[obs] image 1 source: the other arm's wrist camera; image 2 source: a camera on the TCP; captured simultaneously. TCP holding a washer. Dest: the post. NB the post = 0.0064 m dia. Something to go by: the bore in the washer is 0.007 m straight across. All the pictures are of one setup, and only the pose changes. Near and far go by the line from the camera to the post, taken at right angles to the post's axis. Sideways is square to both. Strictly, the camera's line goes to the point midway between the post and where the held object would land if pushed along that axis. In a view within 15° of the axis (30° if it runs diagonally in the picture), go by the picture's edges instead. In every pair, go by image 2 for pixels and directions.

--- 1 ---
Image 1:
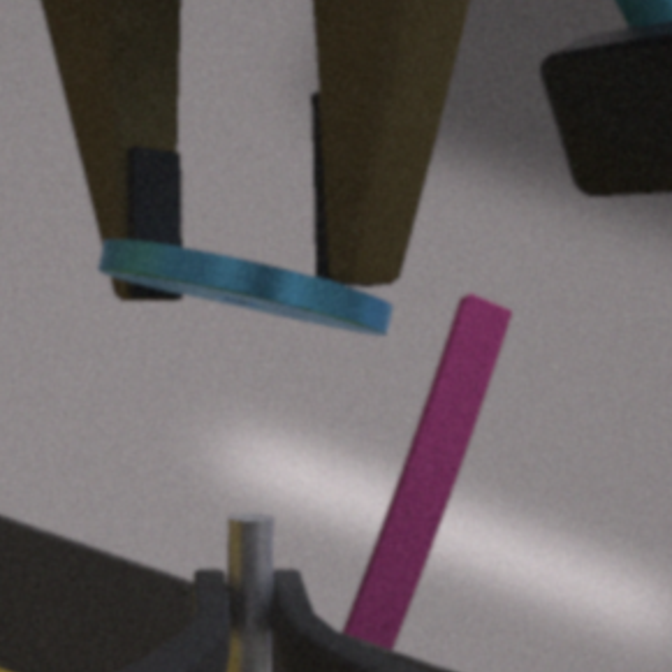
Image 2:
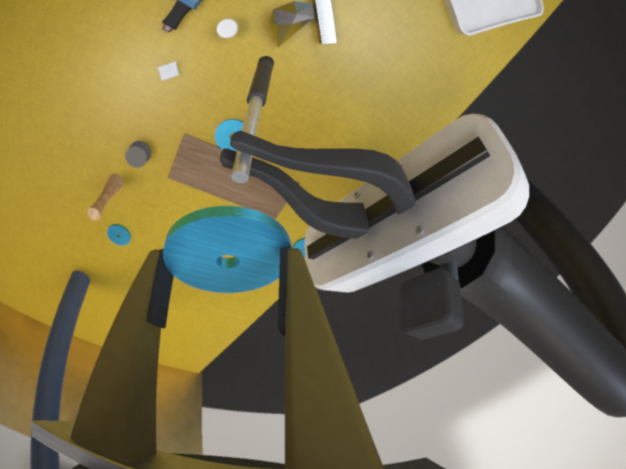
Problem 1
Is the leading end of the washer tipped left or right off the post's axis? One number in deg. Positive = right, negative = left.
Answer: -6
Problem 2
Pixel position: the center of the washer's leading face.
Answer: (227, 251)
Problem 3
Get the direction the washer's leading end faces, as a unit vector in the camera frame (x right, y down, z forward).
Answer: [-0.16, -0.78, 0.61]

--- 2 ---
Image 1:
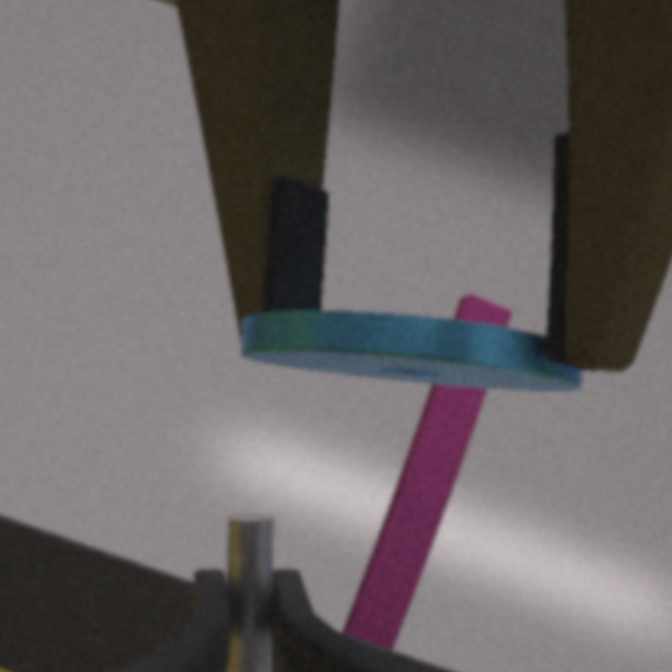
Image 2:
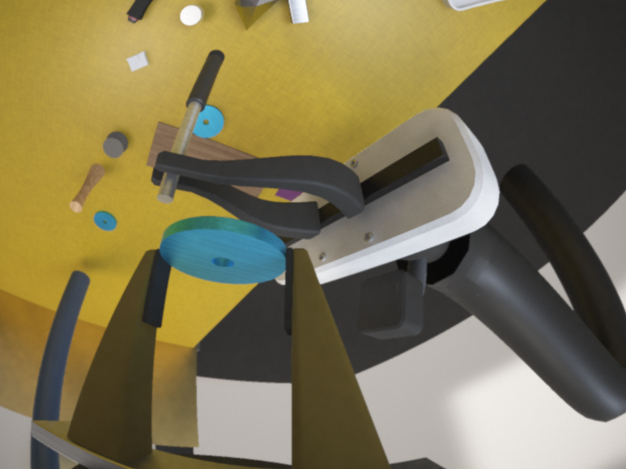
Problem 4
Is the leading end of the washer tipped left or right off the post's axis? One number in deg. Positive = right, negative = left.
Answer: +2
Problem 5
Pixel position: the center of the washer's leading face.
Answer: (224, 250)
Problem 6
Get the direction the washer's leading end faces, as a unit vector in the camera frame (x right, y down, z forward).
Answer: [0.00, -0.88, 0.48]

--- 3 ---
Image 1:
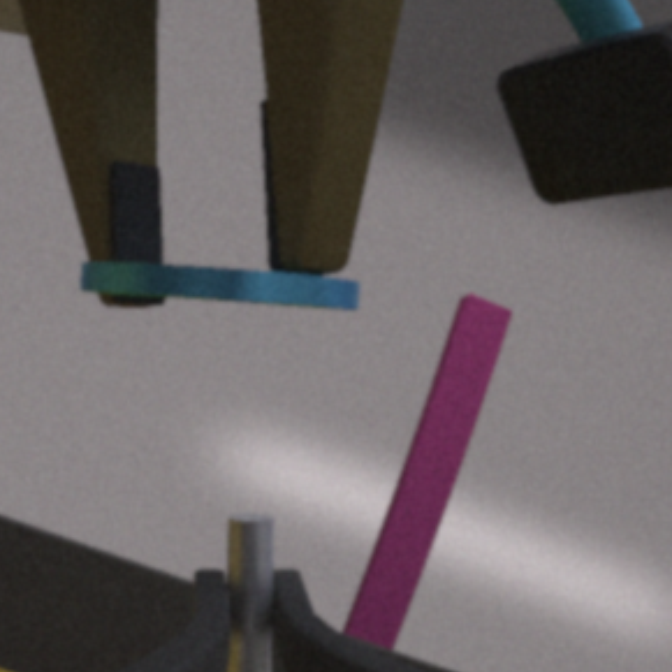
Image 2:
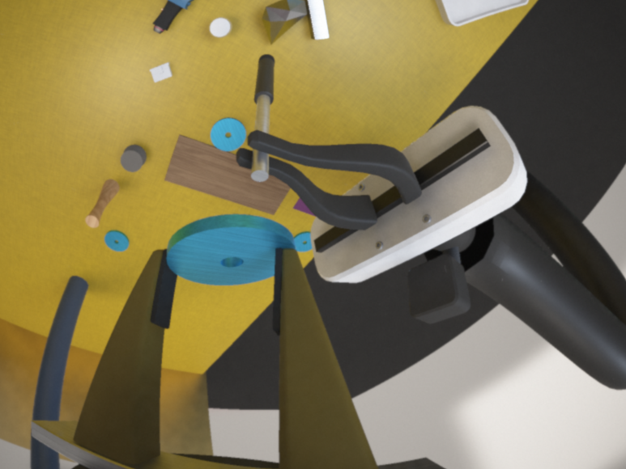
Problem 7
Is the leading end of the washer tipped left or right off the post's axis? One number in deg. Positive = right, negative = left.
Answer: -6
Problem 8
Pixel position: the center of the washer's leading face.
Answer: (231, 250)
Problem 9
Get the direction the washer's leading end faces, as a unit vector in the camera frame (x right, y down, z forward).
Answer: [-0.18, -0.87, 0.47]

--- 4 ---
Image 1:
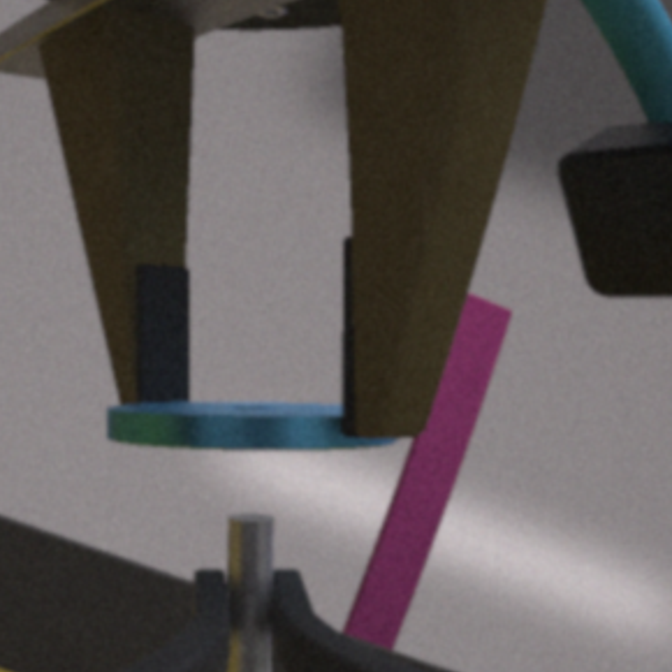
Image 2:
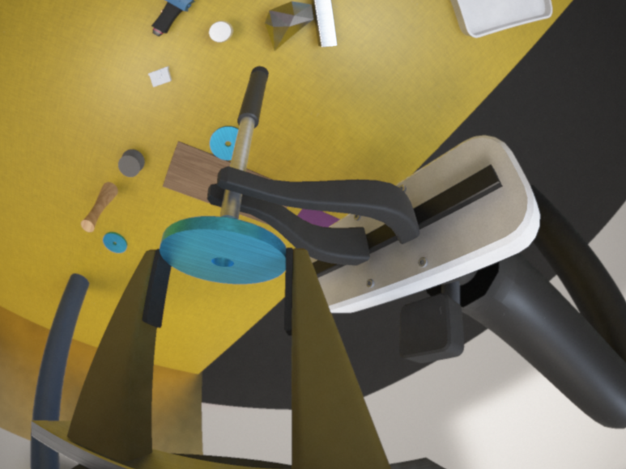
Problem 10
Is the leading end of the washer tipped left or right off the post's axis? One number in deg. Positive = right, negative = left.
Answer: 0
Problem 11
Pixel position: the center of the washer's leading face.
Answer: (224, 250)
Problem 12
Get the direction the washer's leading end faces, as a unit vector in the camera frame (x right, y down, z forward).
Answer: [0.00, -0.88, 0.48]
